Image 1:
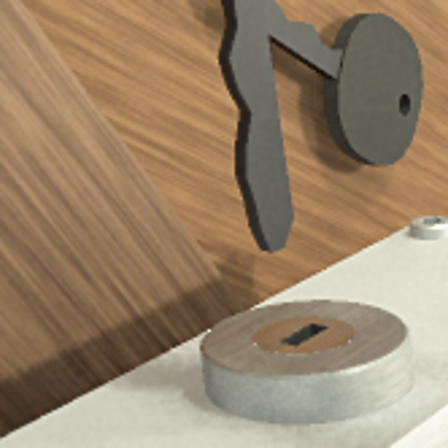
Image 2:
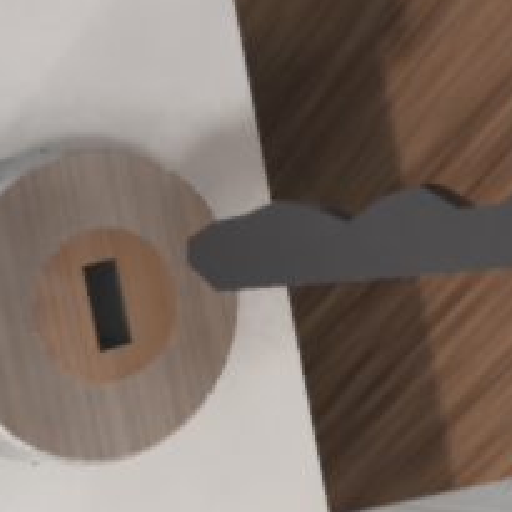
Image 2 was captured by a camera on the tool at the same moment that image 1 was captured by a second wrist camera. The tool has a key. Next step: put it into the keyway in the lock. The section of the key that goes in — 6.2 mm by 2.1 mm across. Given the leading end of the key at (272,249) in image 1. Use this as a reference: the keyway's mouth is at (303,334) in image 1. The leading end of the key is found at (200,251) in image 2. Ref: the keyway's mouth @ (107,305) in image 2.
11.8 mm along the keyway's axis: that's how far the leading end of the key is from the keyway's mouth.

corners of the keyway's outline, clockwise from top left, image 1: (276,342), (310,323), (330,327), (296,346)
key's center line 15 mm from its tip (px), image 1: (253,124)
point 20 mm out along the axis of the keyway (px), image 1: (284,172)
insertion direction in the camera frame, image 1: [0.13, 0.99, 0.10]
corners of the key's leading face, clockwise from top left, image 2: (186,239), (211,238), (213,263), (188,264)
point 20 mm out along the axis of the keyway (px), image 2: (287,303)
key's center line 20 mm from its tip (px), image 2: (394,232)
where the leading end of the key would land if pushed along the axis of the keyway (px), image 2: (96,254)
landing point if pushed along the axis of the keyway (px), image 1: (283,346)
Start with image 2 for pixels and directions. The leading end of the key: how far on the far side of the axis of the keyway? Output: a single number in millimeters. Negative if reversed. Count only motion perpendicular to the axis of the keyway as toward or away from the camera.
-0.9
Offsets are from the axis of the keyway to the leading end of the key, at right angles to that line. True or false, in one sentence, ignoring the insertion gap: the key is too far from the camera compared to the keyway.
False, it is not too far from the camera.
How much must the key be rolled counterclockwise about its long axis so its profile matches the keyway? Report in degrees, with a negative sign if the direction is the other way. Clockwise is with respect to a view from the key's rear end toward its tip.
11
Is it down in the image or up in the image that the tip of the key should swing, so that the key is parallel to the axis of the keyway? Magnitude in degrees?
up, 3 degrees
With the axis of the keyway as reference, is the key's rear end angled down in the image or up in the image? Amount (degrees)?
up, 3 degrees
